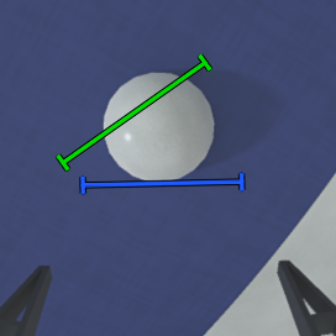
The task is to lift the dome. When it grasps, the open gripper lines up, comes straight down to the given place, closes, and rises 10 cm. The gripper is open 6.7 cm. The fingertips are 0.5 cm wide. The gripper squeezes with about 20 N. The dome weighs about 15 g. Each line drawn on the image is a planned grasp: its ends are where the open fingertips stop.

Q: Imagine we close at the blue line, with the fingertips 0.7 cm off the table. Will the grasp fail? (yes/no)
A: yes
